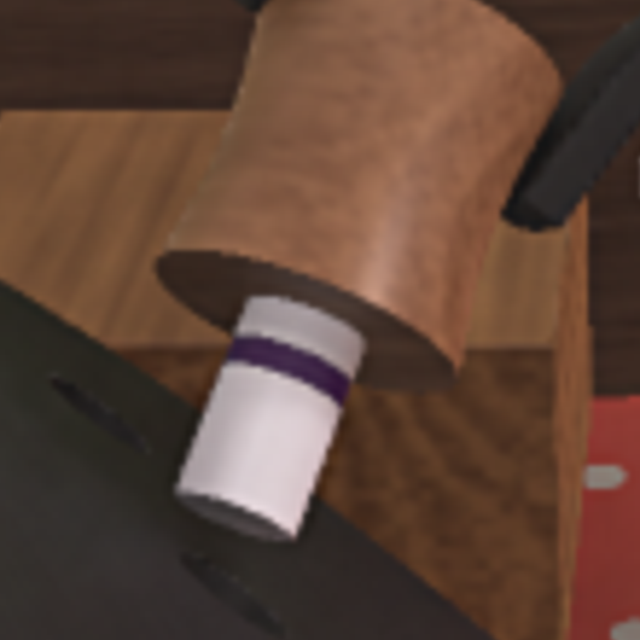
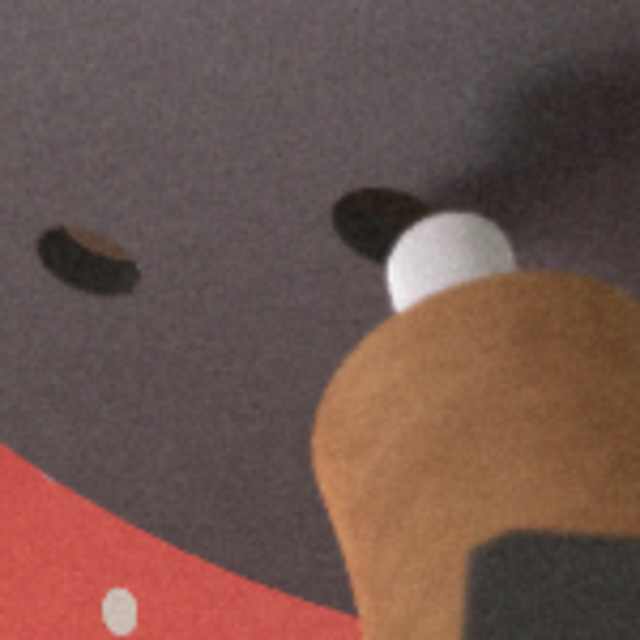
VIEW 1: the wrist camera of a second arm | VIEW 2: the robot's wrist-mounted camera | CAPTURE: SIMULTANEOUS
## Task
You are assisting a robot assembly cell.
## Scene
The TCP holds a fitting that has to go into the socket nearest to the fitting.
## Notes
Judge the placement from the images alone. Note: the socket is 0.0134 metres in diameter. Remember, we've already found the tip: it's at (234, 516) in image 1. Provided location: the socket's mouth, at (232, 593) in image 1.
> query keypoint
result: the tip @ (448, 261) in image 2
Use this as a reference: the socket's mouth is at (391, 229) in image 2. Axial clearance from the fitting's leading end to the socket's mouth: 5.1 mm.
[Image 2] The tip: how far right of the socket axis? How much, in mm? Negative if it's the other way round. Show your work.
Tip at (448, 261), socket at (391, 229)
Gap along the axis ≈ 5.1 mm
Pushed straight in, it lands at (457, 221)
Its miss has a component of 62.1 px right
Scale that way ≈ 9.25 px/mm
Offset = 62.1 / 9.25 = 6.7 mm
So: 6.7
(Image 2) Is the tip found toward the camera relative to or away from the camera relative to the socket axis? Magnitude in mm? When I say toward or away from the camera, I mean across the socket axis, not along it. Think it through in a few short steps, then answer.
Image 2: tip at (448, 261), socket at (391, 229)
Image 1: tip at (234, 516), socket at (232, 593)
Let g be the gap along the axis, d the offset away from image 2's camera, and s the offset to the right in image 2
s ≈ 6.7 mm
In image 2 it looks 1.3 mm out along the axis: 0.81 g + 0.59 d - 0.02 s = 1.3
In image 1 it looks -4.6 mm across the axis (right is positive): 1.0 d - 0.01 s = -4.6
Solving: g = 5.1 mm, d = -4.5 mm
So: toward, 4.5 mm
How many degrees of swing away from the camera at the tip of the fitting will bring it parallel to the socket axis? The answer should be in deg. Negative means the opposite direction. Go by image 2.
-18
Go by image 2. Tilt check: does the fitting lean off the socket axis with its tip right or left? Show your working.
Tip at (448, 261)
30 mm back along its center line: (524, 500)
If it were straight, that would be at (377, 550)
The difference has a component of 126.3 px right
At about 12.0 px/mm, that's 126.3 / 12.0 = 10.5 mm
Its tail end leans asin(10.5 / 30) = 20° that way, so its tip points left
So: left
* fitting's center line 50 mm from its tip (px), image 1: (397, 82)
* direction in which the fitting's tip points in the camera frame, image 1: [-0.32, 0.93, -0.18]
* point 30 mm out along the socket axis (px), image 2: (313, 494)
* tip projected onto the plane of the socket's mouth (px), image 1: (203, 555)
